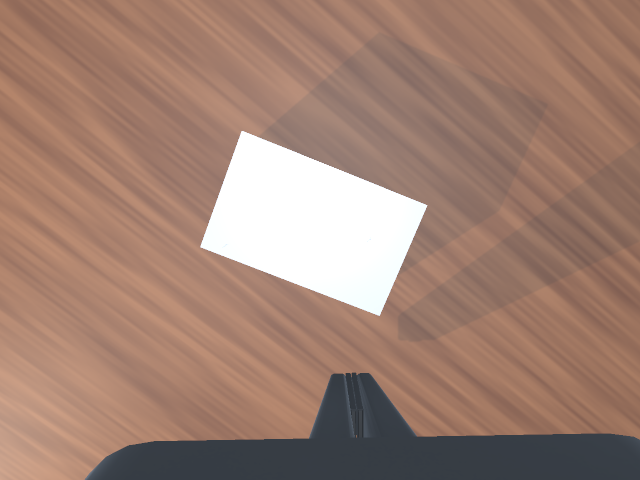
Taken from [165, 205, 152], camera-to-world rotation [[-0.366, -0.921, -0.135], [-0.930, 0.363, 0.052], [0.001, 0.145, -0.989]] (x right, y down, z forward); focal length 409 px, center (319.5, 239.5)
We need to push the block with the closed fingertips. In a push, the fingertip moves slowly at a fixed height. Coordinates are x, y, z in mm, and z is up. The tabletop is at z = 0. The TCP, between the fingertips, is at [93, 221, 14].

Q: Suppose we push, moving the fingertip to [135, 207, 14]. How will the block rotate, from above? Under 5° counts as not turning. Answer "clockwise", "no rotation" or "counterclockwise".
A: counterclockwise

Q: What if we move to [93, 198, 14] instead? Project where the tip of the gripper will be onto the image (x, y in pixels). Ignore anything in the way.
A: [410, 363]
